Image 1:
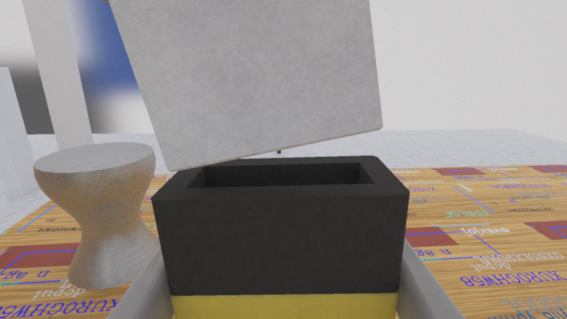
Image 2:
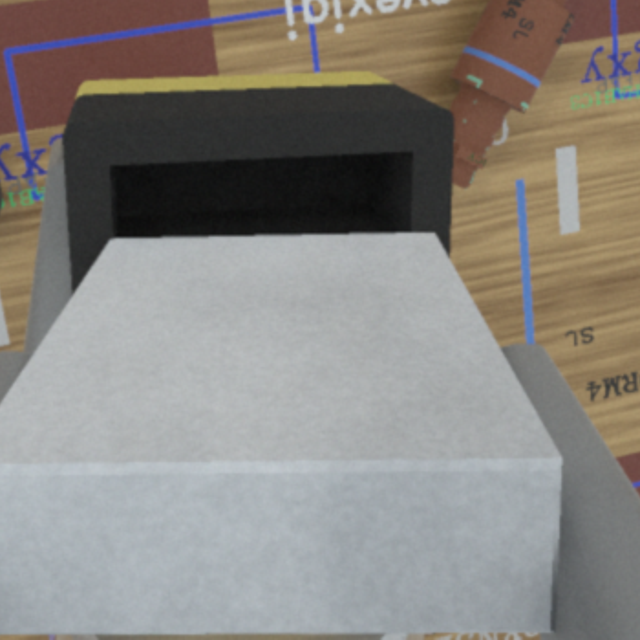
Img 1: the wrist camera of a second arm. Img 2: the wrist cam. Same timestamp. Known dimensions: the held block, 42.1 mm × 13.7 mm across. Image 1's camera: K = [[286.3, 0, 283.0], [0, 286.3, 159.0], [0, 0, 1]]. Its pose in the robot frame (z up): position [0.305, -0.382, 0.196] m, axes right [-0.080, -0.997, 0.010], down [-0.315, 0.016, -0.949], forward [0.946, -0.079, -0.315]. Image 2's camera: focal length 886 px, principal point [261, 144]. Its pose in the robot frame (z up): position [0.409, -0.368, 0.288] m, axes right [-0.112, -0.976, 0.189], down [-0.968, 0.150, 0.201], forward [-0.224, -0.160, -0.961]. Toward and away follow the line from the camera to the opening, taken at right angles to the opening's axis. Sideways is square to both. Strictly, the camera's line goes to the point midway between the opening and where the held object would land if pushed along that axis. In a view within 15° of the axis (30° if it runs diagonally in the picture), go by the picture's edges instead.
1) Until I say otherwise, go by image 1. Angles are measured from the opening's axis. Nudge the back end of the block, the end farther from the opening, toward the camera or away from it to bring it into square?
Toward the camera

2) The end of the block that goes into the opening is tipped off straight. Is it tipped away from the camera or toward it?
toward

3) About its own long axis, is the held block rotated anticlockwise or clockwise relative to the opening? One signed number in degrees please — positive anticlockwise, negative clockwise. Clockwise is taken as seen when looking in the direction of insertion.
1

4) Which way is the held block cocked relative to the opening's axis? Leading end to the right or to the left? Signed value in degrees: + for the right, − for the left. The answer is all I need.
10

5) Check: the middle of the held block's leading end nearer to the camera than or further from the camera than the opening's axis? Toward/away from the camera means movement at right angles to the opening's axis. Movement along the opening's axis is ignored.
nearer

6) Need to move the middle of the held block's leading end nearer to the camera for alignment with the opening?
no
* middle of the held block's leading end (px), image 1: [274, 143]
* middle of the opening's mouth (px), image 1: [280, 174]
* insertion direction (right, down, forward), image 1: [0.03, 0.95, 0.32]
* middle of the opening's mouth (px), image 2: [265, 207]
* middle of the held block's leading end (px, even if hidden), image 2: [273, 284]
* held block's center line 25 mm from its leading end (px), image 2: [269, 366]
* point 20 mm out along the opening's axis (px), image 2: [290, 254]
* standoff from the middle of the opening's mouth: 10.0 mm
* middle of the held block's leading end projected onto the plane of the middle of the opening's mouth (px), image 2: [262, 259]
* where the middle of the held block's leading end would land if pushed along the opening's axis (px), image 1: [276, 186]

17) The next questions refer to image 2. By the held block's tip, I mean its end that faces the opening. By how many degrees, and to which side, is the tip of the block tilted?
9° to the right

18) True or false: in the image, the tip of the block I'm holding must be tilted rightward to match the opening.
False

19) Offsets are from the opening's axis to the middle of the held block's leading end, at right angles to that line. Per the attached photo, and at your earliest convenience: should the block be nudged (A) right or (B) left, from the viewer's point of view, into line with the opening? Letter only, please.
A

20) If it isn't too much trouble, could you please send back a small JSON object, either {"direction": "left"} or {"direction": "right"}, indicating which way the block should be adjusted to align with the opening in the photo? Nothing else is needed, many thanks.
{"direction": "right"}
